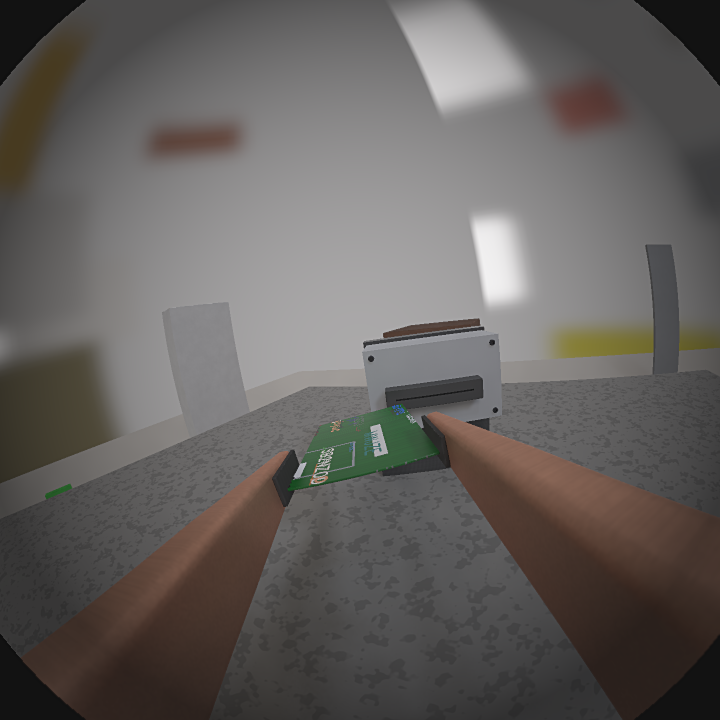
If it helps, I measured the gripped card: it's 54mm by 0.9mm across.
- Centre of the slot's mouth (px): (435, 395)
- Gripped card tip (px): (360, 415)
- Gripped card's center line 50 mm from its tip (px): (361, 441)
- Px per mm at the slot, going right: 1.5
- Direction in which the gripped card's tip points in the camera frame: [0.00, -0.04, 1.00]
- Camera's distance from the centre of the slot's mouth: 19.2 cm
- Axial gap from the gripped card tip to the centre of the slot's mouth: 16.2 mm
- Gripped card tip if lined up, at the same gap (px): (439, 402)
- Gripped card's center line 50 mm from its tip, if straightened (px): (349, 453)
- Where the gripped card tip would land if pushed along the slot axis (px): (363, 407)
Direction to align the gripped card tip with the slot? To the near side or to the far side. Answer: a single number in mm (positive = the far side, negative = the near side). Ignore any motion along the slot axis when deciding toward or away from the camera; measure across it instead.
-3.3
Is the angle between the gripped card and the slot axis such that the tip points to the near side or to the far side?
Far side
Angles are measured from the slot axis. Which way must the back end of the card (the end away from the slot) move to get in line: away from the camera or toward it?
Away from the camera
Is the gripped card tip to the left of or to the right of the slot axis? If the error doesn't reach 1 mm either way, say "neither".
Left
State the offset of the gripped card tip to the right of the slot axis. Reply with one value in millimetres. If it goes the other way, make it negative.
-50.0
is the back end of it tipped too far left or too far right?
right
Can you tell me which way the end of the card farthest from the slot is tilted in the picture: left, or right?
Right
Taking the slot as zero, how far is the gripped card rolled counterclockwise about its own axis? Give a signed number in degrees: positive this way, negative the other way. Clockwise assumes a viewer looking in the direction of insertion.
7
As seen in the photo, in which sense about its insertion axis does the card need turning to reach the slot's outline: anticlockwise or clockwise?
clockwise
